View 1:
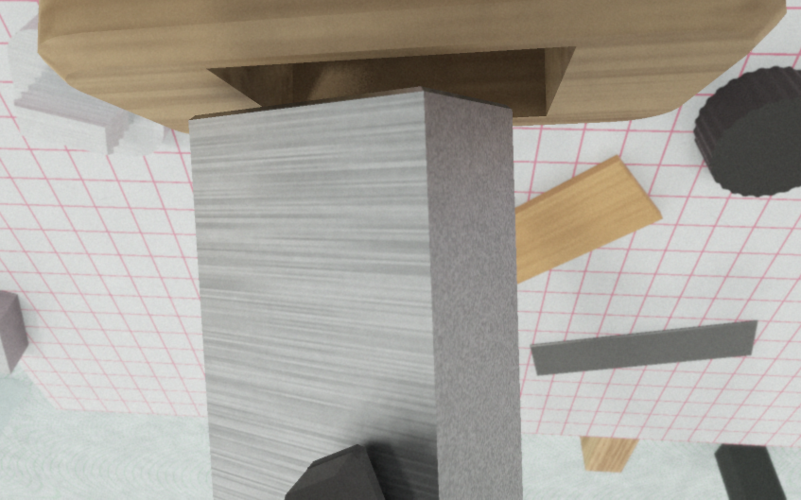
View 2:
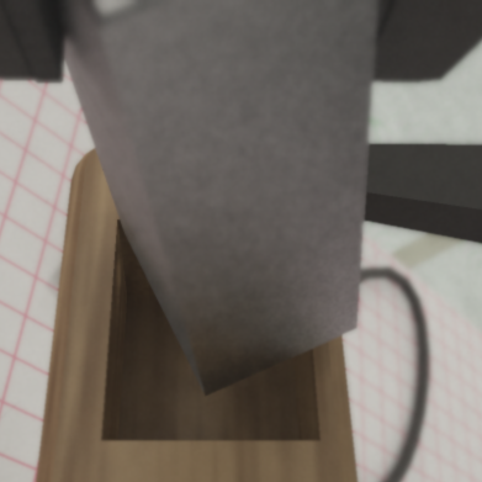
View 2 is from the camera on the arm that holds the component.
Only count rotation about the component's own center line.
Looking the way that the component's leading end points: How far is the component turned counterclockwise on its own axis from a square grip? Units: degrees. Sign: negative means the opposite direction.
+23
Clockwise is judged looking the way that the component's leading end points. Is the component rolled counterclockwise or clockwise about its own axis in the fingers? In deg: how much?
counterclockwise, 23°
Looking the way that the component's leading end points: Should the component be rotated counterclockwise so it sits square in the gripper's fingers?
no
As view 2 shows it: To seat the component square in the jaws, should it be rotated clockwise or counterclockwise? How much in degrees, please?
clockwise, 23°
